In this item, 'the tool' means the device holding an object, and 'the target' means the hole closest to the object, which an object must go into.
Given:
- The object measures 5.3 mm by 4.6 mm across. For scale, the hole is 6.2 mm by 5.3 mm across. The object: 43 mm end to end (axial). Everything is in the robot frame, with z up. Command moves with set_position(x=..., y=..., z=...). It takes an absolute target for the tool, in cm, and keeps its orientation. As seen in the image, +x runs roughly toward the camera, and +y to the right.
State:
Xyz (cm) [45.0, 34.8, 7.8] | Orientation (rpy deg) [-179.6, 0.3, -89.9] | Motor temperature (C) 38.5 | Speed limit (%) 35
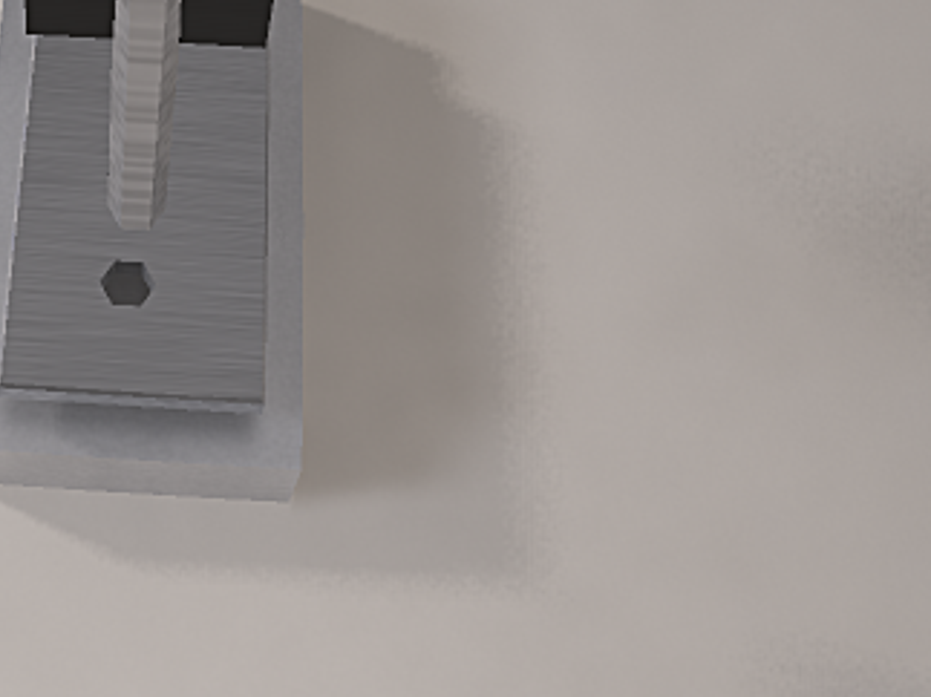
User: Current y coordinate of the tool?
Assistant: 34.8 cm
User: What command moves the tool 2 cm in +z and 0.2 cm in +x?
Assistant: set_position(x=45.2, y=34.8, z=9.8)
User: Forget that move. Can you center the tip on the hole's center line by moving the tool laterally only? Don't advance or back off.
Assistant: set_position(x=44.5, y=34.8, z=7.8)
